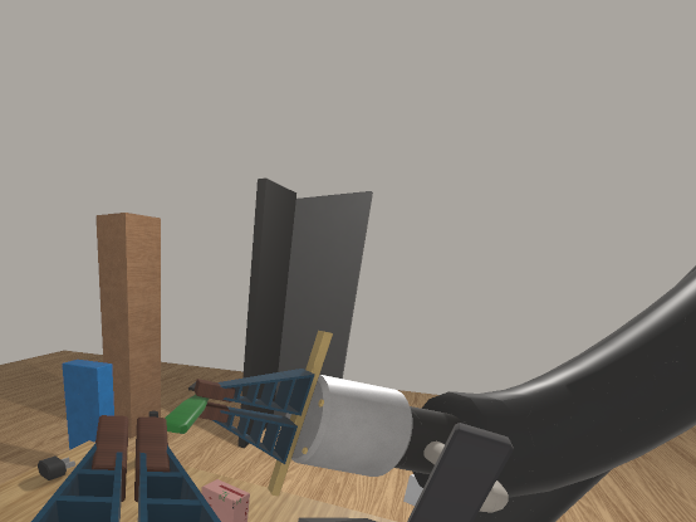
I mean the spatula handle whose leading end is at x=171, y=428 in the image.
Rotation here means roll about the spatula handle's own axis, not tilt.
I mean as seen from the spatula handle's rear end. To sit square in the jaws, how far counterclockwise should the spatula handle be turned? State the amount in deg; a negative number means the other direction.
6.6
